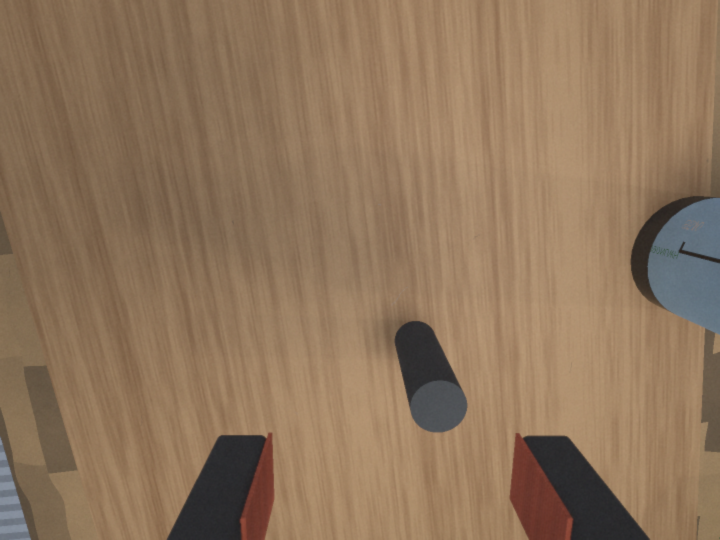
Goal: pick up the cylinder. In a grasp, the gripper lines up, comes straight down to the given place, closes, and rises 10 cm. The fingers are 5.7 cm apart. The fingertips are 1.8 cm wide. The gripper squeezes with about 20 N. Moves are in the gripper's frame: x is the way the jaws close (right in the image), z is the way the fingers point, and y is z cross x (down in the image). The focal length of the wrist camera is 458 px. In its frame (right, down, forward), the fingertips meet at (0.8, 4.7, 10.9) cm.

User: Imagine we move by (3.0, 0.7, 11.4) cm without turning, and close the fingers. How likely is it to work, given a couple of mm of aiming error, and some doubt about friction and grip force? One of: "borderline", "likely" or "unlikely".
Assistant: unlikely
